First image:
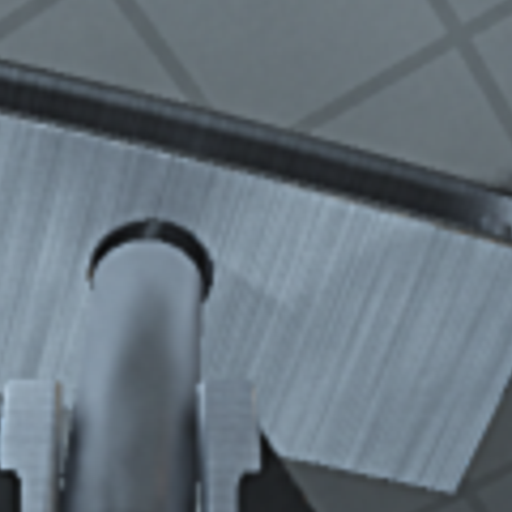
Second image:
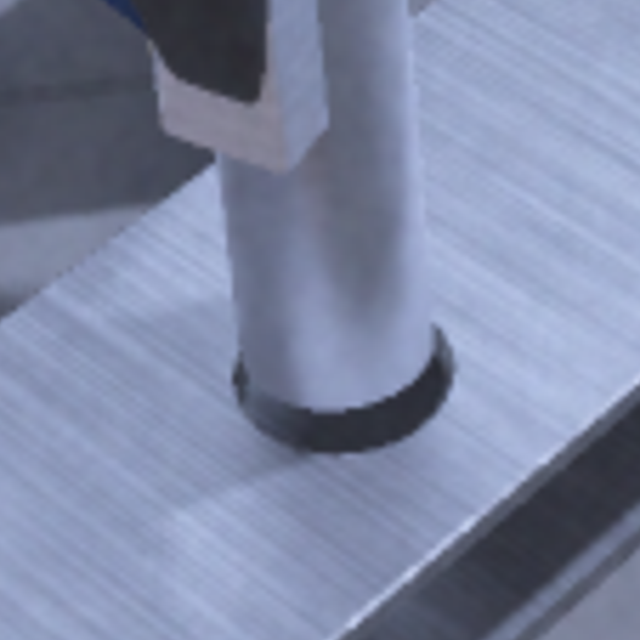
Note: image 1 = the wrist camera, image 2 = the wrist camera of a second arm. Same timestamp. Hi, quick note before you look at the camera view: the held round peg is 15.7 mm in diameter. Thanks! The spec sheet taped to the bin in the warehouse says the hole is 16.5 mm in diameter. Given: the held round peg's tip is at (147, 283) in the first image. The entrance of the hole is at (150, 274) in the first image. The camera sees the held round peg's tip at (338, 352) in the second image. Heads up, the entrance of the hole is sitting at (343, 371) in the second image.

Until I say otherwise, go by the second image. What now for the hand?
Tilt the held round peg's tail end 3.5 deg closer to the camera, pivoting on its tip. Move the held round peg 0.8 mm closer to the camera. Then guide it straight in.
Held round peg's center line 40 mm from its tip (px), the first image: (131, 460)
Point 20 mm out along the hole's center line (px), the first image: (152, 350)
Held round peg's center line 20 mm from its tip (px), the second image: (318, 164)
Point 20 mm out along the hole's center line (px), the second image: (325, 194)
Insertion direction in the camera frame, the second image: [0.06, 0.73, 0.68]
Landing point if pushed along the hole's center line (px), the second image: (339, 364)
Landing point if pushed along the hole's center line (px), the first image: (147, 278)
